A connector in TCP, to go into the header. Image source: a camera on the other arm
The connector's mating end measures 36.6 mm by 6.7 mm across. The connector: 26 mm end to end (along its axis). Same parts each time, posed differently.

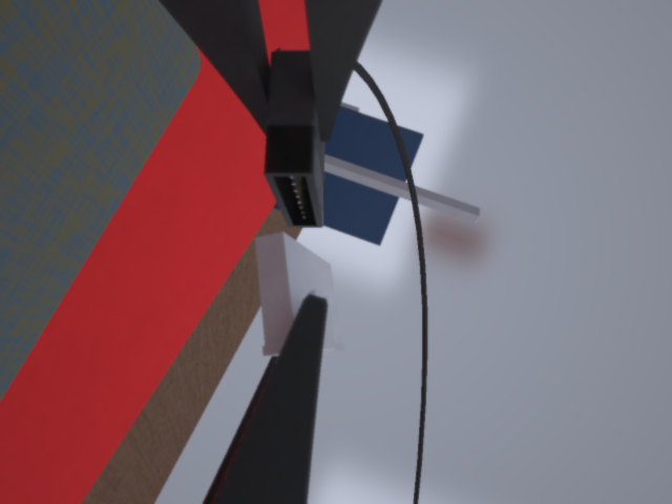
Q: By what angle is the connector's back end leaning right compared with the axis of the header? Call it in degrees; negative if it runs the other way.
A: 9

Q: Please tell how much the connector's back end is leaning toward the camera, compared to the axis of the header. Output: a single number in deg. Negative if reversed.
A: 3

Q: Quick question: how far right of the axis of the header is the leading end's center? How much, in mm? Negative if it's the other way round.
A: 0

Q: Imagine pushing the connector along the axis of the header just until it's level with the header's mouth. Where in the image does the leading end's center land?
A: (299, 208)

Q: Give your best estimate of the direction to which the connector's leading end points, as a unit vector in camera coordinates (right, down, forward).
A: [-0.14, -0.95, 0.28]

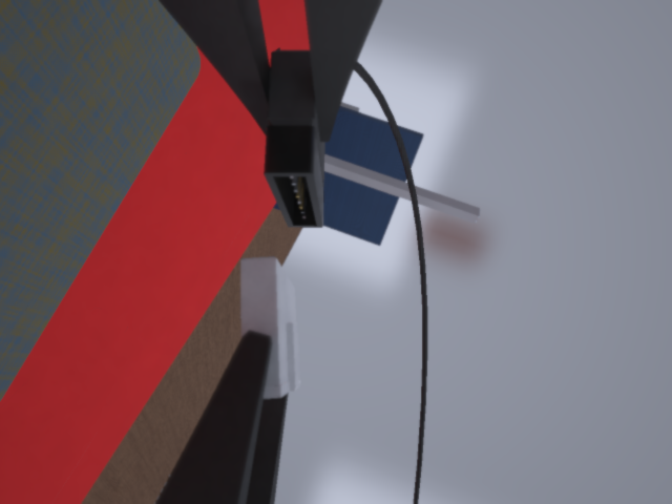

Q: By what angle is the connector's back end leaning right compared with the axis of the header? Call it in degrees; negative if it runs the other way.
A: 4

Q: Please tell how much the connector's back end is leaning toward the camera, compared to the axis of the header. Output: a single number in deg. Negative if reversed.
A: 1

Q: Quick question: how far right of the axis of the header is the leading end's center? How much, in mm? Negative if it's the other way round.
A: -6

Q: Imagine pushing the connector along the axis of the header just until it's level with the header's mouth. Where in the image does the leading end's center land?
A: (276, 196)

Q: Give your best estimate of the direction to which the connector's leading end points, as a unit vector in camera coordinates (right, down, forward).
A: [-0.07, -0.96, 0.26]

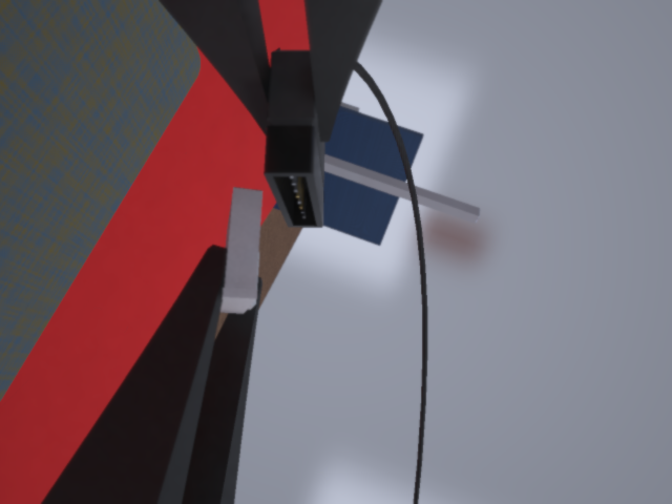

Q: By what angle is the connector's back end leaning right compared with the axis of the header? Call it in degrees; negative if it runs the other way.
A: 0

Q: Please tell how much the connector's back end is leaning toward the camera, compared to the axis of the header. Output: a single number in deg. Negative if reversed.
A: 0

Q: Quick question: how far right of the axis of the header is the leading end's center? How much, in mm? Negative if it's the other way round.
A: -15

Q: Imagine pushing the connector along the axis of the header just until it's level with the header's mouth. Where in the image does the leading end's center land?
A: (242, 211)

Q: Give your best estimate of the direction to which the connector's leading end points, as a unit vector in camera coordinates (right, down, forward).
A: [0.02, -0.97, 0.25]

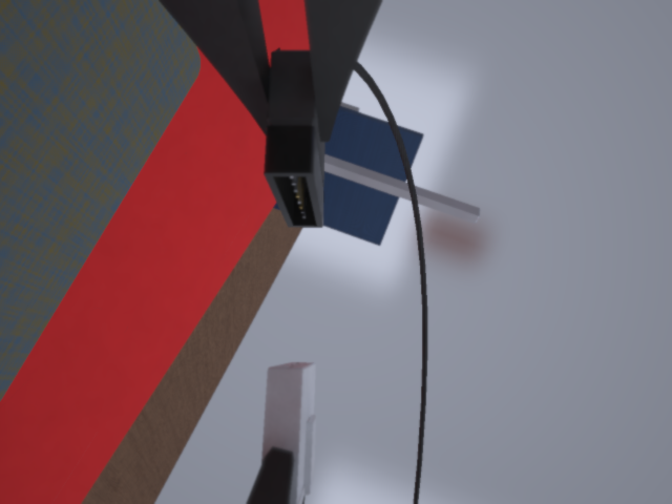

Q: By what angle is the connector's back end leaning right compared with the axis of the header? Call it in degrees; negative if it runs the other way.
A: -1

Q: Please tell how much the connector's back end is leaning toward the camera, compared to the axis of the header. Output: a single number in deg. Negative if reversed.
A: 0

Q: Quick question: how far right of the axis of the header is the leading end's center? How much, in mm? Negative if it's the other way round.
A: 1

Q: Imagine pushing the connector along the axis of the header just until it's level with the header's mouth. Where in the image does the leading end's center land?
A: (301, 202)

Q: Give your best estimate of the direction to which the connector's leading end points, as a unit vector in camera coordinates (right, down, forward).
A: [0.03, -0.97, 0.24]

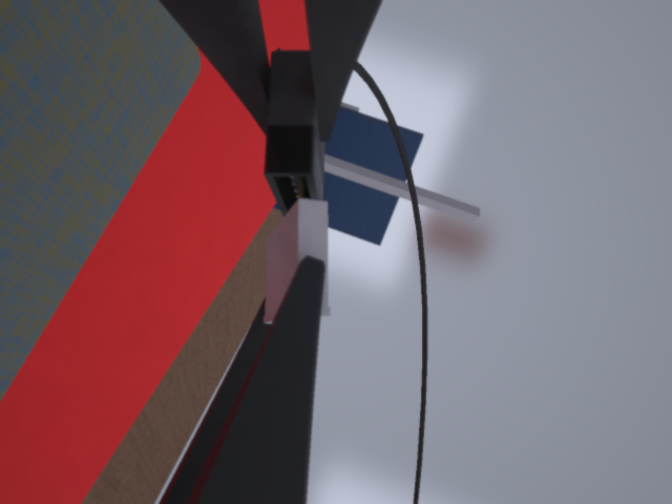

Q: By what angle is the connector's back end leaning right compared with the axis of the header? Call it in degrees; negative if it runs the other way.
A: 1

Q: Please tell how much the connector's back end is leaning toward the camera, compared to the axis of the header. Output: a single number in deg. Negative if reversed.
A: -1

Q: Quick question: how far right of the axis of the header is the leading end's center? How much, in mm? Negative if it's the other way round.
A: -1

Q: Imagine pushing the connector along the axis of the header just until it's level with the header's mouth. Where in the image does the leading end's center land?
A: (293, 207)

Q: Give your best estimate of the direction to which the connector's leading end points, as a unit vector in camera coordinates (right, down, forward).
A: [-0.01, -0.98, 0.22]

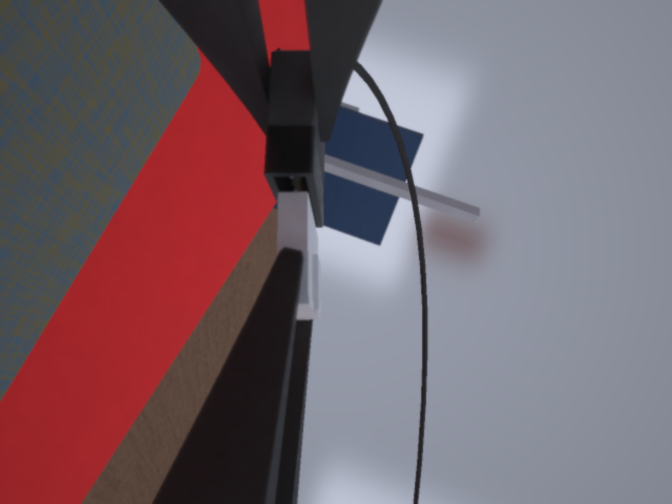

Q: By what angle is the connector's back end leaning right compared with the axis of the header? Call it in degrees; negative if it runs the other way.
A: 2

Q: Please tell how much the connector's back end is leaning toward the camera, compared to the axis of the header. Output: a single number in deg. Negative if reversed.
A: 1

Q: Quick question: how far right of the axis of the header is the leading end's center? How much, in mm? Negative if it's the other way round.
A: 1

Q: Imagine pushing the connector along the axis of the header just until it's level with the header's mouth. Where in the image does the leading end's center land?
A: (301, 210)

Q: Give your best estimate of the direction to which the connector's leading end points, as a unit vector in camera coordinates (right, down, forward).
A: [-0.02, -0.97, 0.25]

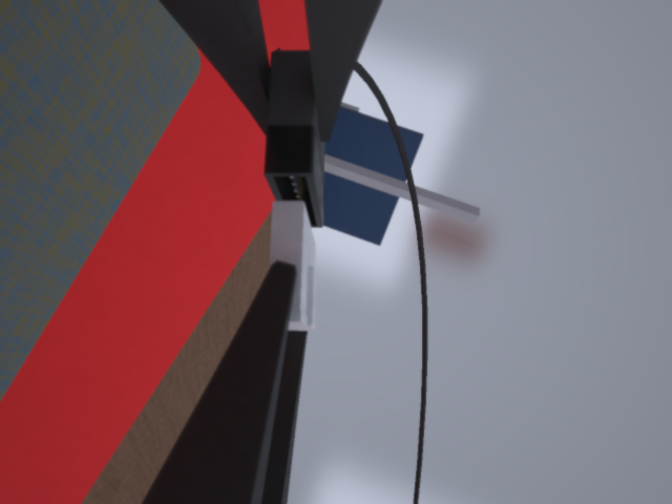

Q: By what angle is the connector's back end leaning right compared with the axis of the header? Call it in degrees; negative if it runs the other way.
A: 0

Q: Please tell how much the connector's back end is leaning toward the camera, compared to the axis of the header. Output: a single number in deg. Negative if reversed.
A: 0

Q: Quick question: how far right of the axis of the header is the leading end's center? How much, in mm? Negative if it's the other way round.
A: 0

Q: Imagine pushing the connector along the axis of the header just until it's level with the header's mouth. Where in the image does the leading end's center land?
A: (298, 205)

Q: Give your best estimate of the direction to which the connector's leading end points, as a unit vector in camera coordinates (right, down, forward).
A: [0.01, -0.97, 0.24]

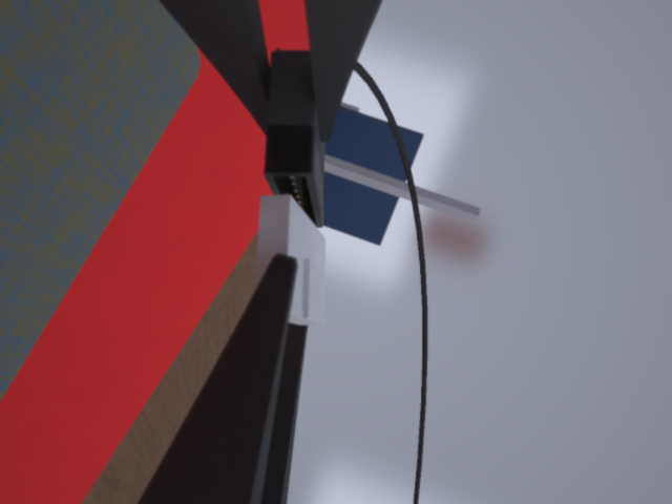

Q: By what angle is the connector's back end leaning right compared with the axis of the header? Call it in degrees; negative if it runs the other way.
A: 0

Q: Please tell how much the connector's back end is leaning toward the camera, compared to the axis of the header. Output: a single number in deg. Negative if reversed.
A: 0

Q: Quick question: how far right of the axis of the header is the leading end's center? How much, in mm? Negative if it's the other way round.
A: 0

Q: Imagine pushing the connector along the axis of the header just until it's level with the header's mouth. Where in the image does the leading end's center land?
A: (298, 205)

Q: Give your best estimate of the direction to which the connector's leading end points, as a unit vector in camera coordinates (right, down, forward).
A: [0.01, -0.97, 0.24]
